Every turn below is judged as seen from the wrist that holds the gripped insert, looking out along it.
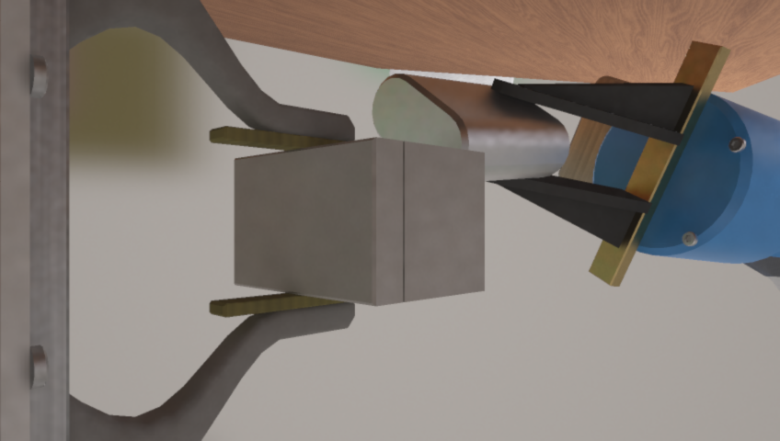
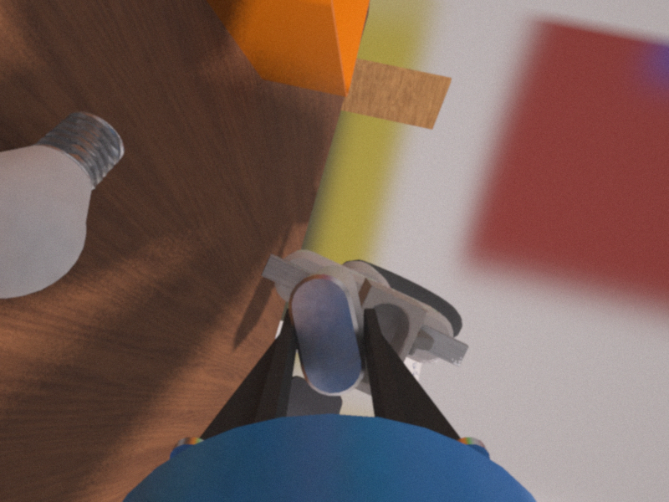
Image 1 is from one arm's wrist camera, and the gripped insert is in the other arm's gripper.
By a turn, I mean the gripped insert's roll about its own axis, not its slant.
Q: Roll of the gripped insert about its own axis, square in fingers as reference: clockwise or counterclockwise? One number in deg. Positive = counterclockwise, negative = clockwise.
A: 13

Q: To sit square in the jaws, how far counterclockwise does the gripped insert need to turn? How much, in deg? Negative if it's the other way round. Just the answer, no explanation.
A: -13

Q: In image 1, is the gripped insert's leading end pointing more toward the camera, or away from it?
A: Toward
